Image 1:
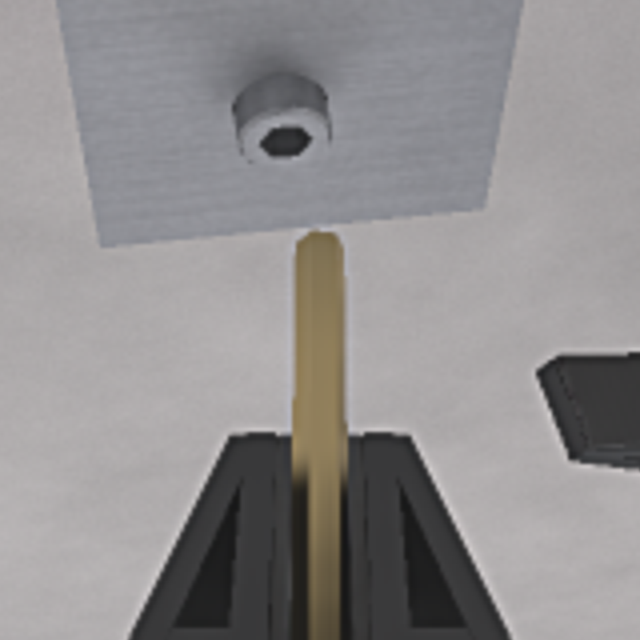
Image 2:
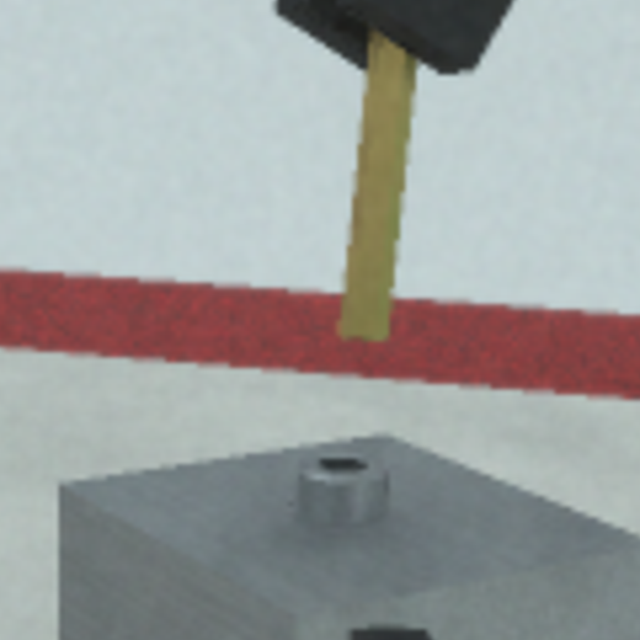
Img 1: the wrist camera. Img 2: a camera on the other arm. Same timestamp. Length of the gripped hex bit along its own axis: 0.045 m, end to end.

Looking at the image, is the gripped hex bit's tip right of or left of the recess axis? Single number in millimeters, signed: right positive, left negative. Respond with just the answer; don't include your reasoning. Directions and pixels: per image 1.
1
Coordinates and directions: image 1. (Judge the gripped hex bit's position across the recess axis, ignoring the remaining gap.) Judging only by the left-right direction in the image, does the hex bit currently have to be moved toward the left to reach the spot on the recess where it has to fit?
Yes
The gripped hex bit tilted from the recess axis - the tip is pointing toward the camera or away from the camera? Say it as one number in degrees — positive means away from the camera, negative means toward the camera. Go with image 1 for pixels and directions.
10
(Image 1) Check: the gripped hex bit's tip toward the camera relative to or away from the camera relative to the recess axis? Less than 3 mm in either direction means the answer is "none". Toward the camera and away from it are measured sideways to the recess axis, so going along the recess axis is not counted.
none
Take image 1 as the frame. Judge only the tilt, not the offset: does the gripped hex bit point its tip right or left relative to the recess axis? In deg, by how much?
Right, 7°
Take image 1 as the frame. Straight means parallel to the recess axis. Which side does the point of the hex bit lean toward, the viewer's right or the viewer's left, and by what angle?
The viewer's right, 7°
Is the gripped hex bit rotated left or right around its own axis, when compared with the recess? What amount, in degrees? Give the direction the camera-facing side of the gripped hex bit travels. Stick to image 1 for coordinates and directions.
Hard to tell from this view: probably between 3° right and 35° right. I'd look again from closer, or from another side.
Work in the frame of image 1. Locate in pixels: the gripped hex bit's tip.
[319, 244]
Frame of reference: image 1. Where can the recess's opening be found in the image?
[285, 142]
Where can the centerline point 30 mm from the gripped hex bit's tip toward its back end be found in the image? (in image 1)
[319, 557]
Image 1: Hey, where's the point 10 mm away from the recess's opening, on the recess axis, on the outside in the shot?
[301, 239]
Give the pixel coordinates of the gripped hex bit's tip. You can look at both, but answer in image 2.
[362, 339]
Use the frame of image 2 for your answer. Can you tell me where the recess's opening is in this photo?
[341, 464]
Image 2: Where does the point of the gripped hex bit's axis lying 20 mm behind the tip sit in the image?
[389, 91]
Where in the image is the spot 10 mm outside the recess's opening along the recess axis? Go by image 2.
[348, 348]
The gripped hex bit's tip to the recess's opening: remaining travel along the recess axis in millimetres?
11 mm
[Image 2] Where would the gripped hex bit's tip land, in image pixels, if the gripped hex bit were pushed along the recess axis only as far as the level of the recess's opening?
[355, 467]
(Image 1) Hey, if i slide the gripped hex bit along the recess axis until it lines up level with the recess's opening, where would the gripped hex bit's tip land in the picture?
[302, 137]
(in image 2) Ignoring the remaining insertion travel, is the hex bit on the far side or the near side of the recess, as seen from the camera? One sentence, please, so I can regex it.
It is on the near side.
